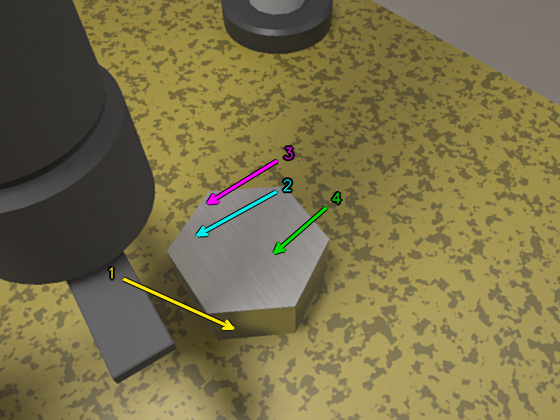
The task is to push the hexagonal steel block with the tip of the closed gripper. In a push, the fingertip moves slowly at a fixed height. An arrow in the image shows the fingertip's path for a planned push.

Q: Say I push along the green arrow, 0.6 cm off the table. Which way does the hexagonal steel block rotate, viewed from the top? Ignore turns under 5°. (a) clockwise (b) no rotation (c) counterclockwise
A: b
